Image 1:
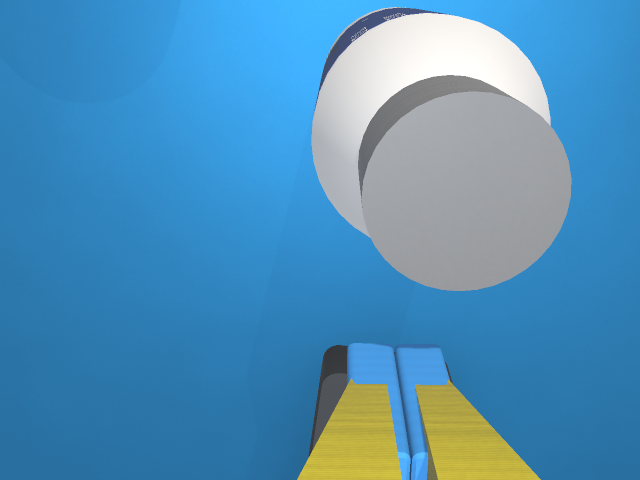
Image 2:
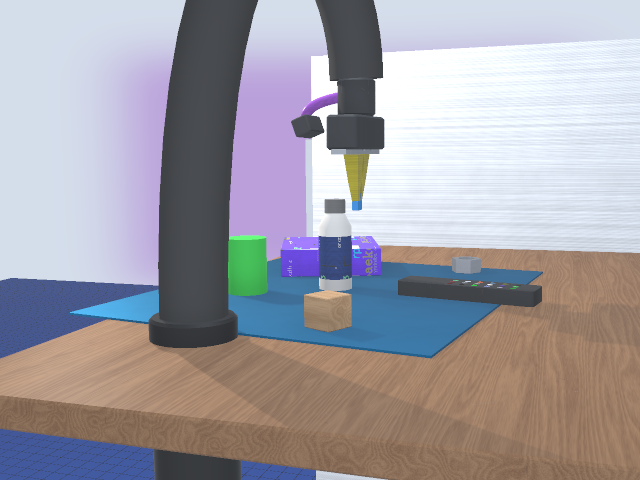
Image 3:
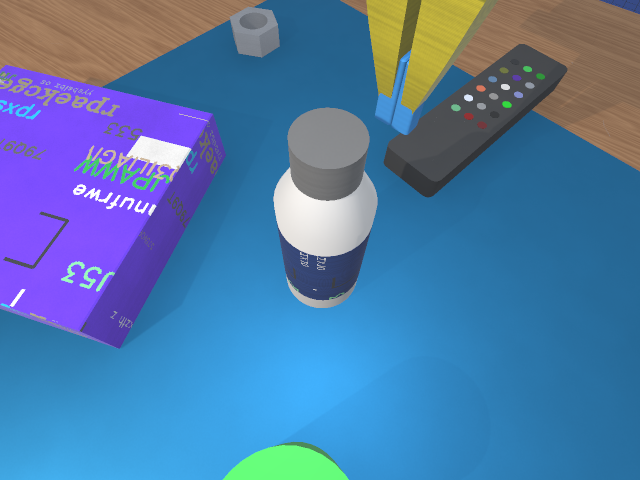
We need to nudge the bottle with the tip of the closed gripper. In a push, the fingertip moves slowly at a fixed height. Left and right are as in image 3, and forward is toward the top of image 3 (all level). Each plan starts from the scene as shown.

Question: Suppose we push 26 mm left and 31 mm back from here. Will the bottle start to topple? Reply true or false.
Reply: true

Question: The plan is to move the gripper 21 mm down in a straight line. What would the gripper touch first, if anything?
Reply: Nothing
